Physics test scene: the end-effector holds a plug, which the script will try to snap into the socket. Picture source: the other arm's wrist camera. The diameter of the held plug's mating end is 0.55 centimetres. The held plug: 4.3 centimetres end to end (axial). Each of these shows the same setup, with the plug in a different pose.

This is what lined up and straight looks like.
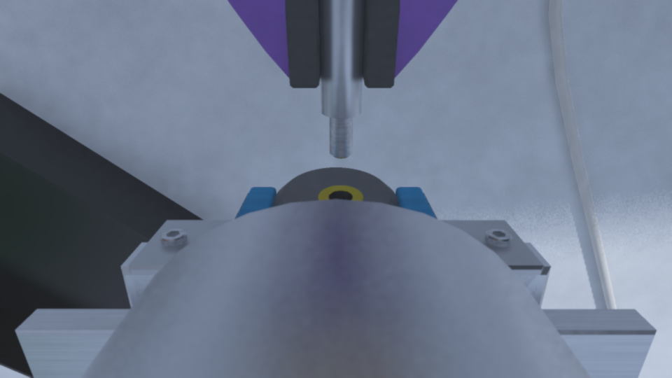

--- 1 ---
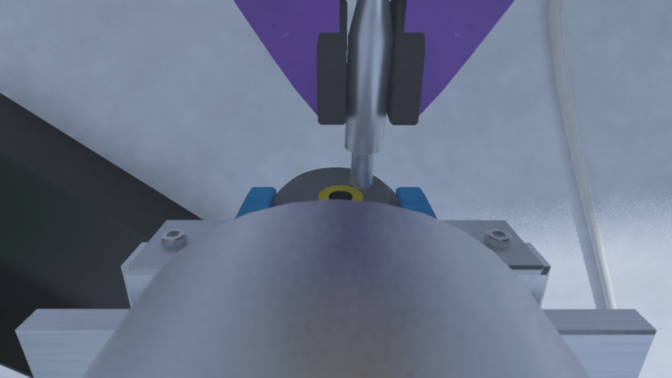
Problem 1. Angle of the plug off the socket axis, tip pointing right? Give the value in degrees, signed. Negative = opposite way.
-1.4

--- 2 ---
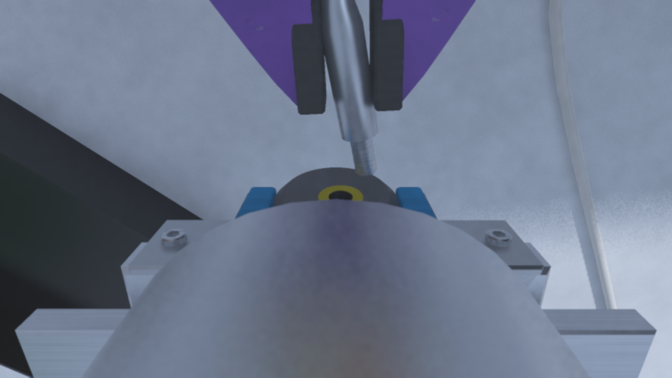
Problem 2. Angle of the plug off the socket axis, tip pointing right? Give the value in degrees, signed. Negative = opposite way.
10.9

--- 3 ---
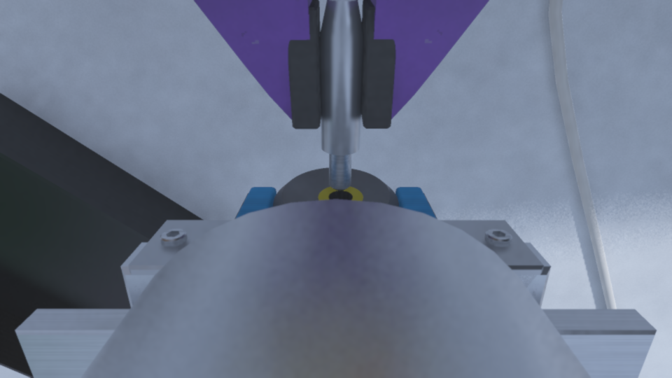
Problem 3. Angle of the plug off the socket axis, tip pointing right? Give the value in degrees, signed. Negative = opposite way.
-0.3

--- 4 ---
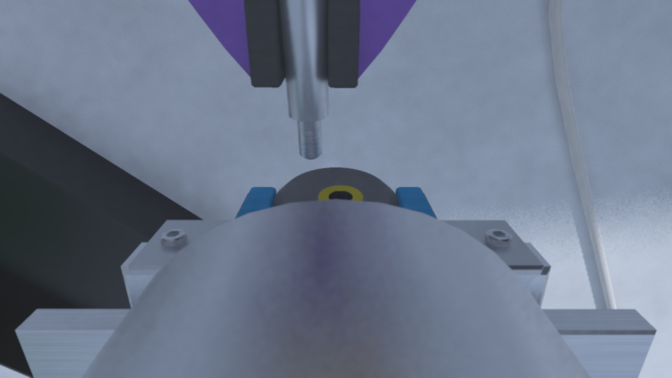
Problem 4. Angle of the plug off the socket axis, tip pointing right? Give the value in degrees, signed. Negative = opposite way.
0.5

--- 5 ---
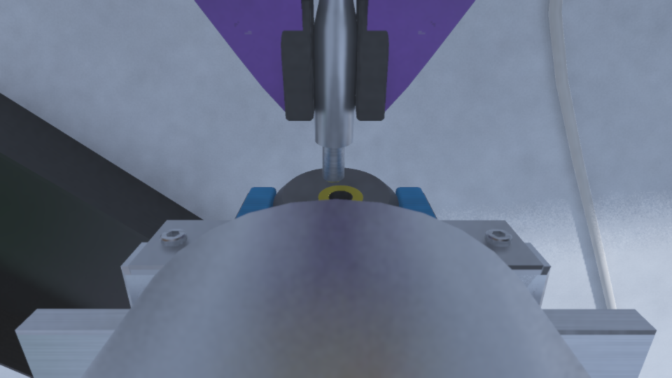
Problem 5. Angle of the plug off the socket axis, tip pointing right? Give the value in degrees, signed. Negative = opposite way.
-1.0

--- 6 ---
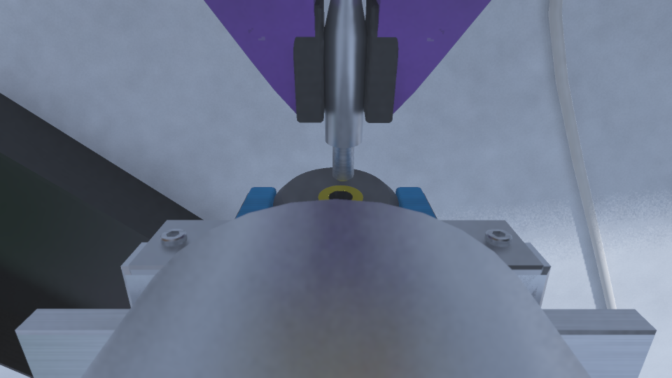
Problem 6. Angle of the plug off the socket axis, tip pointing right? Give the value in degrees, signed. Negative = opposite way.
-0.3

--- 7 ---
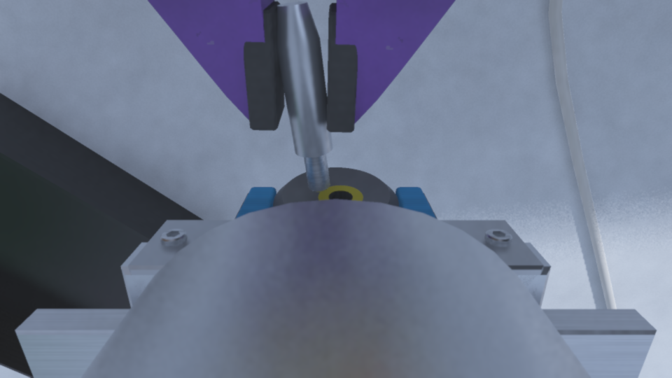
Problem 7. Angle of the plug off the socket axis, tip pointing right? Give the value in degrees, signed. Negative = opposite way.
6.1
